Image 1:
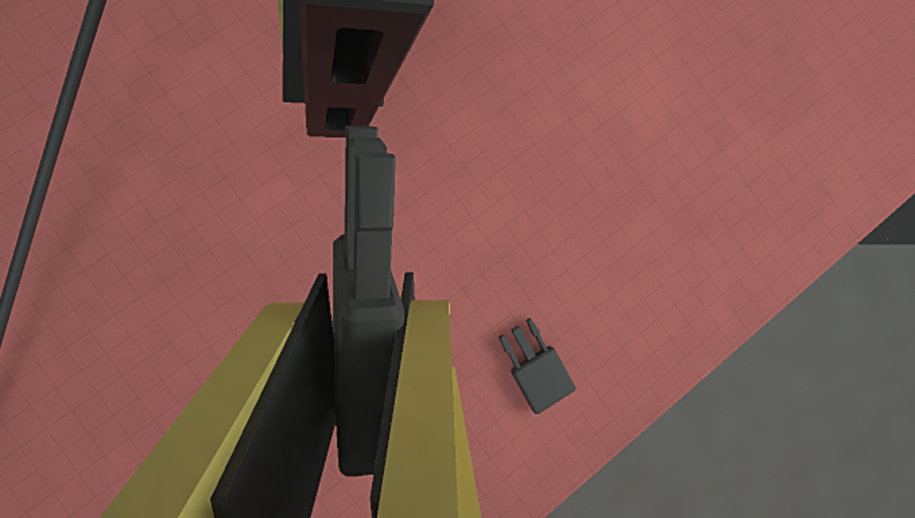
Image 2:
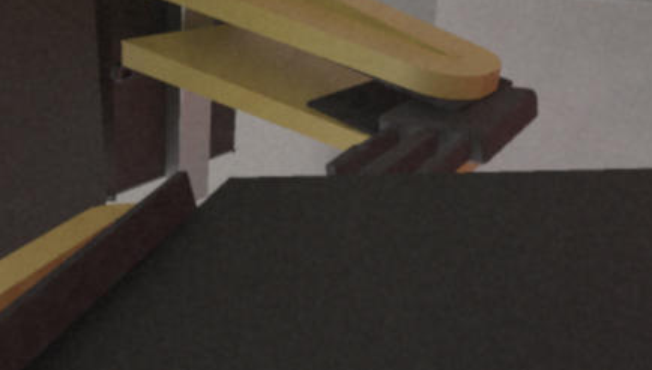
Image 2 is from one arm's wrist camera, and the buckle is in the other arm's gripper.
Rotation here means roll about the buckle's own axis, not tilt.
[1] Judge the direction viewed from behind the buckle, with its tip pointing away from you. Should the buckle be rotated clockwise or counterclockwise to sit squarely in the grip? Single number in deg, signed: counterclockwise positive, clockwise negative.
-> +14
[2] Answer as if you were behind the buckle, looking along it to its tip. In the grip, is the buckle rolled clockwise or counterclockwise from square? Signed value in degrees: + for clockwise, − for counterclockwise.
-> +14
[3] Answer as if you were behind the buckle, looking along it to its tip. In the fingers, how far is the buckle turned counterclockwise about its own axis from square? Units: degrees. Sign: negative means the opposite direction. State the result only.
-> -14
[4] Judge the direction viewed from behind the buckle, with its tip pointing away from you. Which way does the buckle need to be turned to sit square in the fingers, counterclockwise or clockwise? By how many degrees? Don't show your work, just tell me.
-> counterclockwise, 14°
